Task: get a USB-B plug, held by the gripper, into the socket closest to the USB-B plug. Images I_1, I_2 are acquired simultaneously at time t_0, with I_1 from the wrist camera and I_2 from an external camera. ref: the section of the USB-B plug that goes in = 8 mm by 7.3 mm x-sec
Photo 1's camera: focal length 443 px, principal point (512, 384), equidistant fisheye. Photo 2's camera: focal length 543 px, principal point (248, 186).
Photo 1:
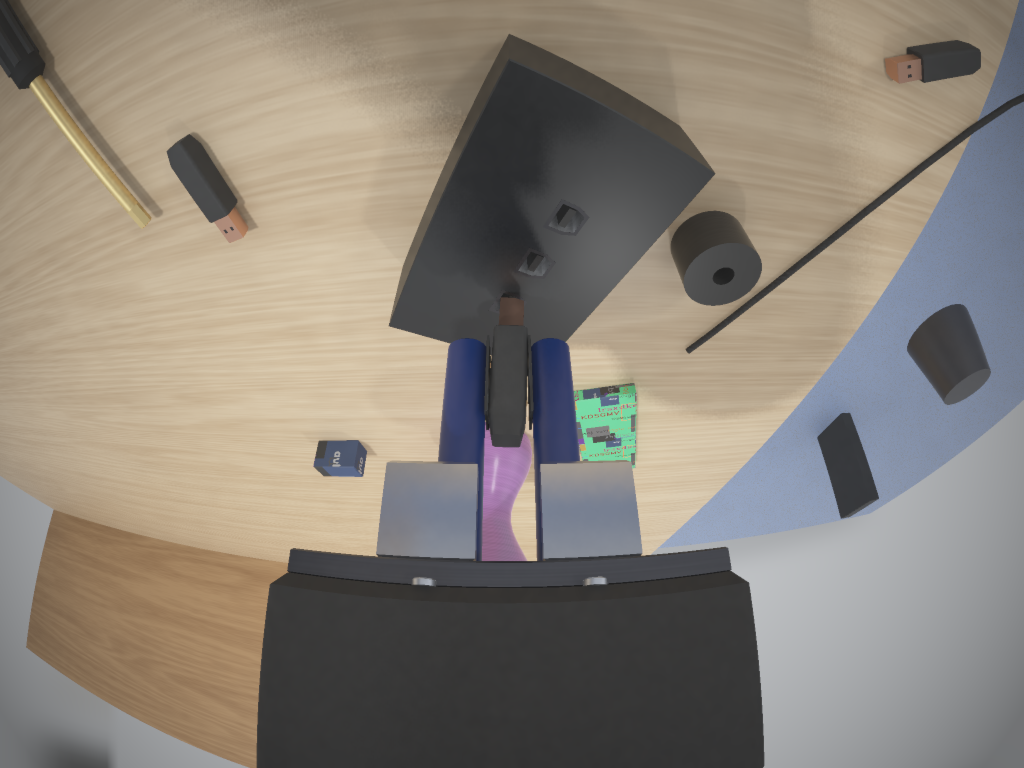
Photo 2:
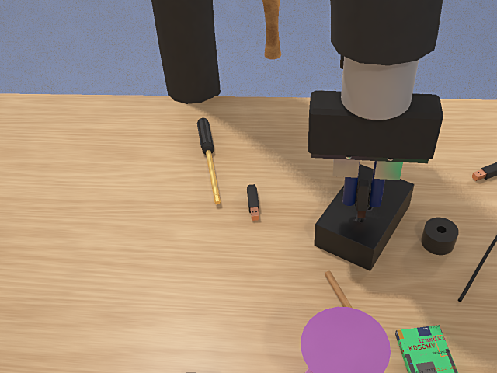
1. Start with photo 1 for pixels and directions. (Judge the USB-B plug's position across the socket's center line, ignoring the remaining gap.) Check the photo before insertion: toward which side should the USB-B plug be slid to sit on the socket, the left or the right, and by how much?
The left, 1.1 mm

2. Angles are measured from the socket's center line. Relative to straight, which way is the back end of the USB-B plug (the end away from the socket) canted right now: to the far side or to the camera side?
Far side

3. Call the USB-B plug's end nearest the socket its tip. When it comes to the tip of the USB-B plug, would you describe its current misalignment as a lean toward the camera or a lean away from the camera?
Toward

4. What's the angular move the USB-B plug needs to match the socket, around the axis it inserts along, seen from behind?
25.5 degrees clockwise

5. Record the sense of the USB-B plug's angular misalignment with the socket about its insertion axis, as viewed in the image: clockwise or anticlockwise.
anticlockwise

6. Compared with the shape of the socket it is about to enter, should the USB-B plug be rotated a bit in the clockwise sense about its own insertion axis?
Yes

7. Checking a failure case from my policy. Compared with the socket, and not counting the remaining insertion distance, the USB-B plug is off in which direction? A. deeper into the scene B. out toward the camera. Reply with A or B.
B

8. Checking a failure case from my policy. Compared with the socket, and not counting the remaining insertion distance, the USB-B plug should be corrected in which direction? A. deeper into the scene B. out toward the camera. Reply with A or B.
A

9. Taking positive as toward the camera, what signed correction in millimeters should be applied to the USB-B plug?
-2.6 mm

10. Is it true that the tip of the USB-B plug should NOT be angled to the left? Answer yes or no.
no

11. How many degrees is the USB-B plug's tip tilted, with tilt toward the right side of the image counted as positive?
2.4°
